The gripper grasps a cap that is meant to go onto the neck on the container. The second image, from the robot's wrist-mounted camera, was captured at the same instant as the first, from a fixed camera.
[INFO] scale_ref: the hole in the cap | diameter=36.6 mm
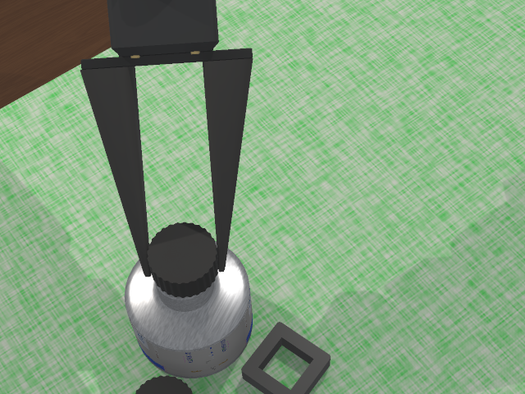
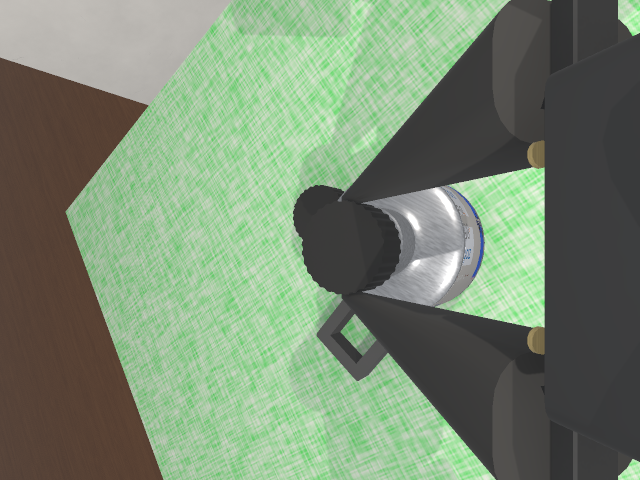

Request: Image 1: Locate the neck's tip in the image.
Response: (182, 272)
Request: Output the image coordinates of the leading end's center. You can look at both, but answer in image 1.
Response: (185, 267)
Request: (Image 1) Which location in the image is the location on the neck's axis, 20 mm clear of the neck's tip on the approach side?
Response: (179, 257)
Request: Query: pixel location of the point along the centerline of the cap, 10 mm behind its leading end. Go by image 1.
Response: (183, 259)
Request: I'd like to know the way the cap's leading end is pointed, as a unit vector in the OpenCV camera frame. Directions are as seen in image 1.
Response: [0.03, 0.52, 0.85]
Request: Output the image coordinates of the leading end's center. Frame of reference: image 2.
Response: (360, 247)
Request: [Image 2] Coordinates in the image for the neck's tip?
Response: (367, 242)
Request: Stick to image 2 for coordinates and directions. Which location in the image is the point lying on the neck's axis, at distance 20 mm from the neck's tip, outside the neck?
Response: (348, 242)
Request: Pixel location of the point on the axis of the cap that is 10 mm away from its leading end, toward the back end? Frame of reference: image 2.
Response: (350, 247)
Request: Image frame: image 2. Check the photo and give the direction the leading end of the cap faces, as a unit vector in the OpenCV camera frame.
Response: [0.52, 0.00, 0.86]
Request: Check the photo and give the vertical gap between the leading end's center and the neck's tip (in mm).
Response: 7.9
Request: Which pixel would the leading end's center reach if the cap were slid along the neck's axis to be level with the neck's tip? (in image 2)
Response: (367, 247)
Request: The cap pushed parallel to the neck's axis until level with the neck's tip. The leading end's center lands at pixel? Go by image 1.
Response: (186, 272)
